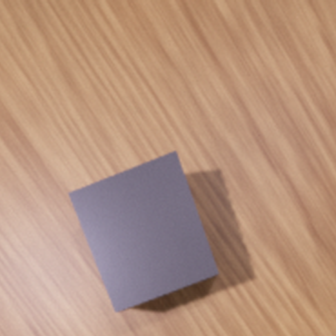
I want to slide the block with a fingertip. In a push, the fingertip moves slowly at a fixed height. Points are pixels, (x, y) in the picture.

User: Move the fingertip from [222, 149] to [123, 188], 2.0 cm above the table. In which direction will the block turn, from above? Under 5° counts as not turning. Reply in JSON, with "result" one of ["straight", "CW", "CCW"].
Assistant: {"result": "CCW"}

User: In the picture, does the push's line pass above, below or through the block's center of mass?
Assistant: Above it

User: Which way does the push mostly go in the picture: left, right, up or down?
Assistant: left
